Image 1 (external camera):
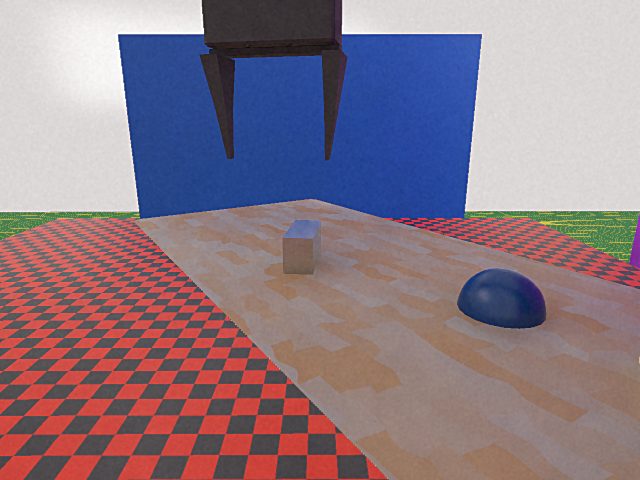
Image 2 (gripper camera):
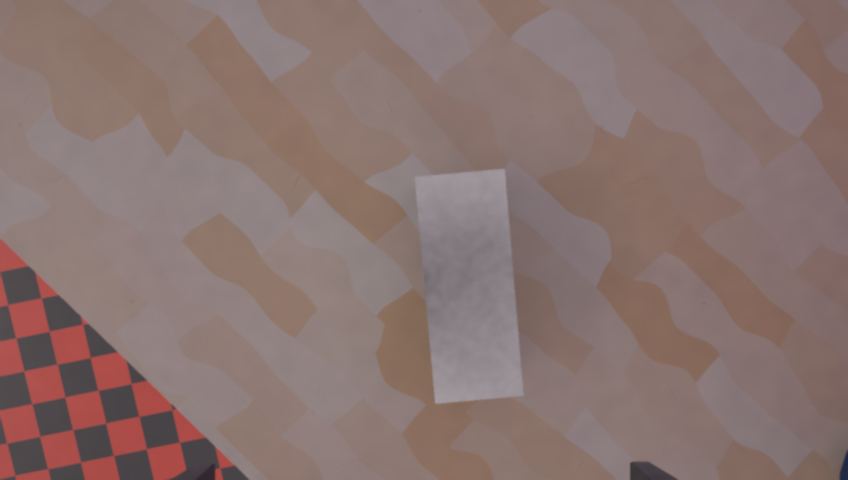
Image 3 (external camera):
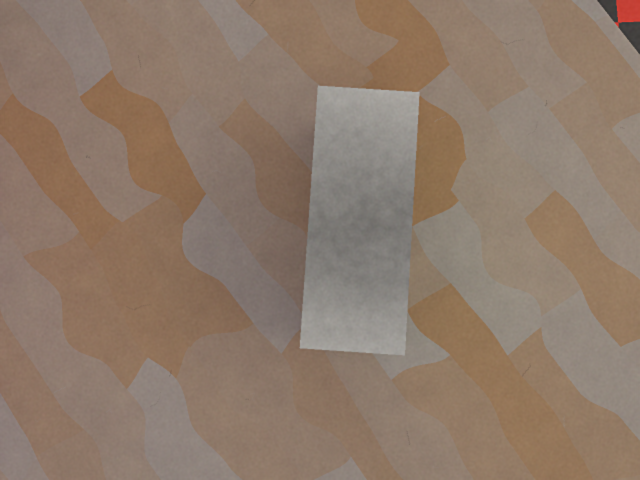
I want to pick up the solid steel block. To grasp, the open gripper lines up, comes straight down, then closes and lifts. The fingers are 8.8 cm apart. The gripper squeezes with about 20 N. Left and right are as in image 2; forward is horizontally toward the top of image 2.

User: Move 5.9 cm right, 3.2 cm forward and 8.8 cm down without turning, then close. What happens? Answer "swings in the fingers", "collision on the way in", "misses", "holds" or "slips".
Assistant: collision on the way in
